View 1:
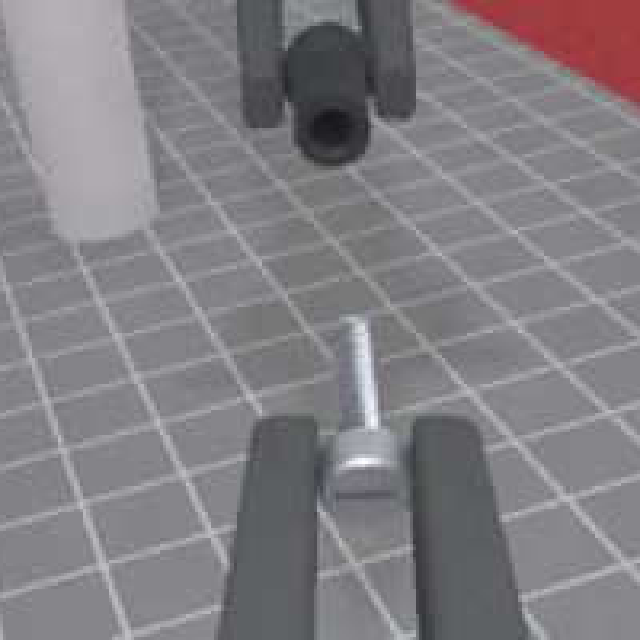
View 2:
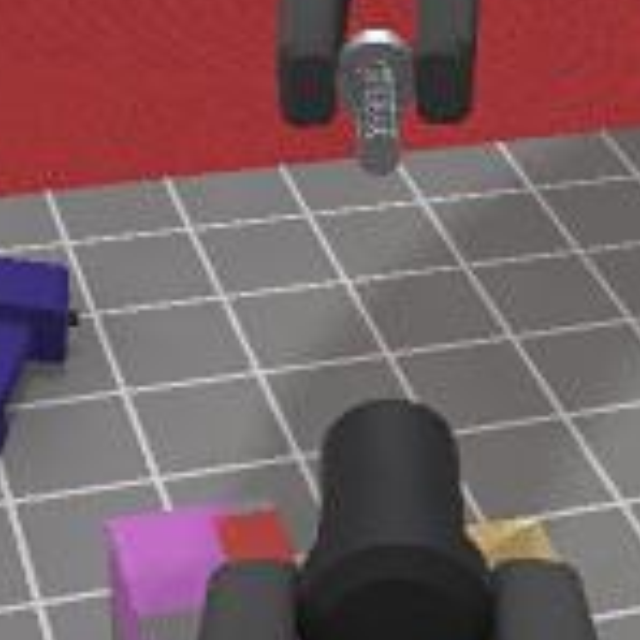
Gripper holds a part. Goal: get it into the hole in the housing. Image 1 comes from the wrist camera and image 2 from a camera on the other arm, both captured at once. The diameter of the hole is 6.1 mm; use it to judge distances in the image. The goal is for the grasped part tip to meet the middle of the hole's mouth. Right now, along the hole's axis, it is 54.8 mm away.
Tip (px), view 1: (351, 332)
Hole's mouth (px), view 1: (332, 132)
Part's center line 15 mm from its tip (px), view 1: (359, 418)
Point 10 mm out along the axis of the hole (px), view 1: (335, 165)
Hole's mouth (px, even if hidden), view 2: (389, 458)
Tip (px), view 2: (379, 154)
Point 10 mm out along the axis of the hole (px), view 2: (387, 396)
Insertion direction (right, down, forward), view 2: [0.00, 0.65, -0.76]
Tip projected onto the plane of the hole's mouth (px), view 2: (390, 426)
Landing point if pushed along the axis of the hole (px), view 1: (332, 112)
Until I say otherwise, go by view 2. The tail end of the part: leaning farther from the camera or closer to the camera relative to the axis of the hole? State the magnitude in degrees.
1° farther
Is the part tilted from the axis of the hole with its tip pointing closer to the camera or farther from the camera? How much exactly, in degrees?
1° closer
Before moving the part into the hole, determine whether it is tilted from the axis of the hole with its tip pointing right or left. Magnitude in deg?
0°
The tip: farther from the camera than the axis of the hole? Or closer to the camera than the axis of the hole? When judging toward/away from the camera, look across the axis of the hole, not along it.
Closer
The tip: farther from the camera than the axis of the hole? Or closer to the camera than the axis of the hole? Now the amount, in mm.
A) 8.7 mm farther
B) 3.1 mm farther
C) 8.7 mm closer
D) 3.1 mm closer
D
